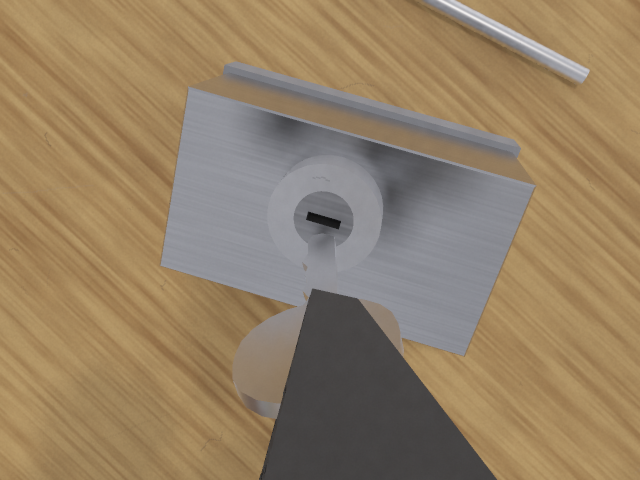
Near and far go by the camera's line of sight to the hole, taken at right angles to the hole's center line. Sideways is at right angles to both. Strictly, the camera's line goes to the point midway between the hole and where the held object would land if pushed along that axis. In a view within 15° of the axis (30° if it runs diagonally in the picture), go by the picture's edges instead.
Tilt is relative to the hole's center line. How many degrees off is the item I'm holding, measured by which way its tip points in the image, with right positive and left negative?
-8°
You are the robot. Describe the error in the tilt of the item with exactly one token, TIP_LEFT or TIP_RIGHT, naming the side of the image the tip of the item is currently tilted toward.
TIP_LEFT
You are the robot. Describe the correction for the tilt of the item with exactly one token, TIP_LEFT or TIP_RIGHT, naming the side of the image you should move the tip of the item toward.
TIP_RIGHT
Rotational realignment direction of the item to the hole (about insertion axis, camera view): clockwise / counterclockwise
clockwise
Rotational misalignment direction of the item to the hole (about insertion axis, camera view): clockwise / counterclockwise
counterclockwise
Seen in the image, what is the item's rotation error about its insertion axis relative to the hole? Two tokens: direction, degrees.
anticlockwise 27
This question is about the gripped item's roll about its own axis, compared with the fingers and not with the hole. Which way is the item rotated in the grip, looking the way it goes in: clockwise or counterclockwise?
counterclockwise
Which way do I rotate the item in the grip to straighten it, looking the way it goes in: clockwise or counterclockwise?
clockwise
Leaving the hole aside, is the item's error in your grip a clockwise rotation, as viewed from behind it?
No
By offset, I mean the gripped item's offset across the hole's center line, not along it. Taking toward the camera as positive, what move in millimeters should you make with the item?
3.6 mm
